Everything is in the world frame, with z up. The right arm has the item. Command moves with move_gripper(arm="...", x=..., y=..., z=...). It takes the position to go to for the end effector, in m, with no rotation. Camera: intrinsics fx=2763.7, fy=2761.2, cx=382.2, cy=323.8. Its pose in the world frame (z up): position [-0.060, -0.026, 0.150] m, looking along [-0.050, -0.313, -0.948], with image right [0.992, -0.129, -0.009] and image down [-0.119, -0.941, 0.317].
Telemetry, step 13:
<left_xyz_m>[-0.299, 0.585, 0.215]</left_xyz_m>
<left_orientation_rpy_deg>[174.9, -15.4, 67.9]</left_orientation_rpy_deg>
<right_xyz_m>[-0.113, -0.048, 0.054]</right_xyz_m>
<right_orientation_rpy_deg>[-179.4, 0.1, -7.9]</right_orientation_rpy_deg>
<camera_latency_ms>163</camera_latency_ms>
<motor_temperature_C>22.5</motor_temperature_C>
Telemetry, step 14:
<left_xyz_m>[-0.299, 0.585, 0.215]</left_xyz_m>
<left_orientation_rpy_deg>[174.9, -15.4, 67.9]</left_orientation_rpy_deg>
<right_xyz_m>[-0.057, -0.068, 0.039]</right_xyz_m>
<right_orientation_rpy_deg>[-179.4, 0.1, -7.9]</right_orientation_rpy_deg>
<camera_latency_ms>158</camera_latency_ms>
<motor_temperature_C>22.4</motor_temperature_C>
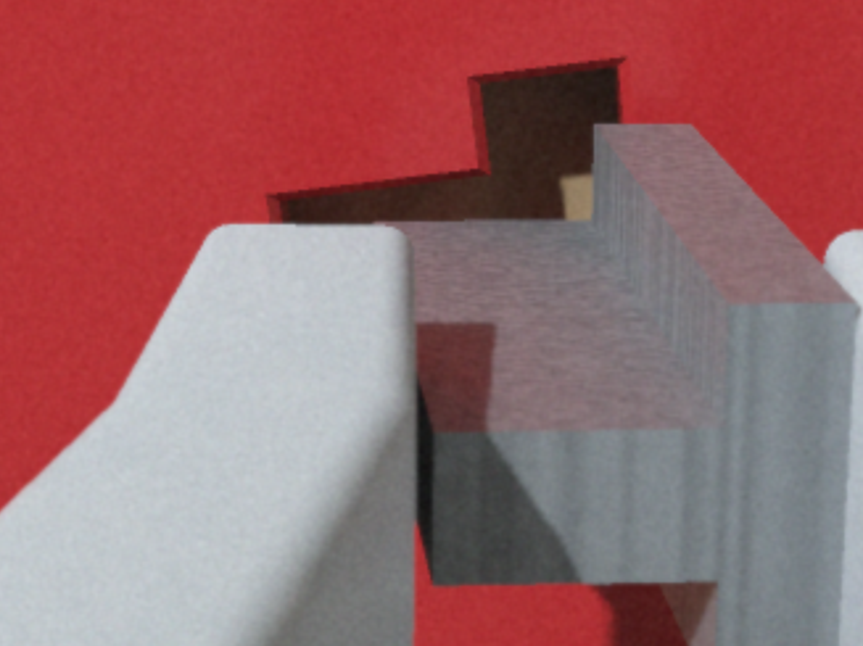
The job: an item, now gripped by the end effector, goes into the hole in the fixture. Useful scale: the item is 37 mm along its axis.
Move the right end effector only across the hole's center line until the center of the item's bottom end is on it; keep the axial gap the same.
move_gripper(arm="right", x=-0.060, y=-0.068, z=0.039)
